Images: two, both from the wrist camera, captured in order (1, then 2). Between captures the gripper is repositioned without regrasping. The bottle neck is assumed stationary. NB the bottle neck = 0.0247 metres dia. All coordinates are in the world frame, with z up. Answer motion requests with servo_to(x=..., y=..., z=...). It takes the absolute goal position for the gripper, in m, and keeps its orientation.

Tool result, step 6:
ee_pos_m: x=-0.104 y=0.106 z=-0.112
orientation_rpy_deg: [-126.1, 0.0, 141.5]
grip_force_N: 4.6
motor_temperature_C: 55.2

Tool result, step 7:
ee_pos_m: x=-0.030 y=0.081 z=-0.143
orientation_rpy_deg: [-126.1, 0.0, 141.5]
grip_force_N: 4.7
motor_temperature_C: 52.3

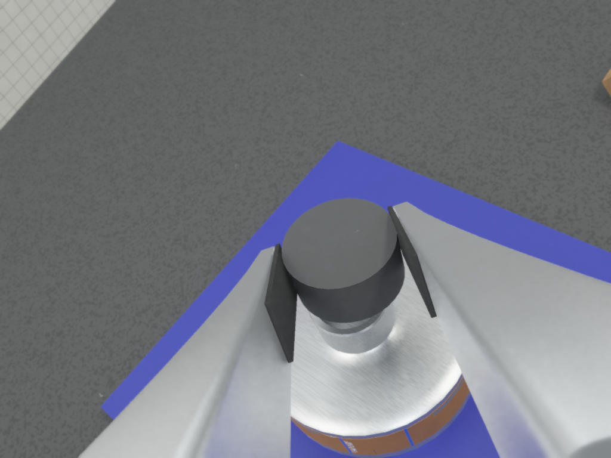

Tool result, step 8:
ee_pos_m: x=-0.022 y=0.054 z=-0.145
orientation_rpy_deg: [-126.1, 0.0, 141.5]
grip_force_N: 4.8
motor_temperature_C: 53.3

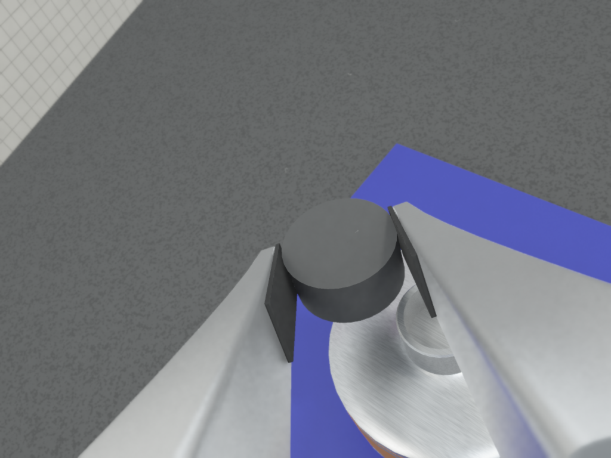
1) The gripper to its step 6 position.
servo_to(x=-0.104, y=0.106, z=-0.112)
